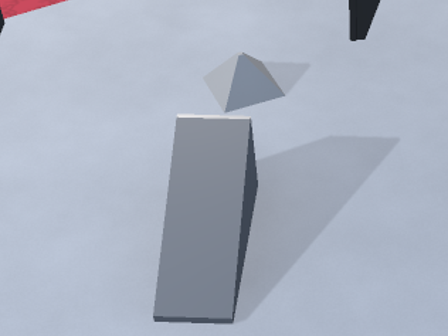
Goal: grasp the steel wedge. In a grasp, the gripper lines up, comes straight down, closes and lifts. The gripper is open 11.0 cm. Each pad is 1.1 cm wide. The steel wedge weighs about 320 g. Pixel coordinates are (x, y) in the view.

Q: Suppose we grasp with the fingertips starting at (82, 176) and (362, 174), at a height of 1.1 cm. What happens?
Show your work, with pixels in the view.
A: Way in: clear.
The fingers overlap it by 2.4 cm from their tips.
Width at the pads: 2.8 cm
Once gripped, the pads press on it about 5° from head-on.
Weight: about 320 g
Center of mass: (210, 206), 2.0 cm horizontally from the middle of where it's gripped
The pads can hold that.
Answer: It's held firmly, and lifts cleanly.
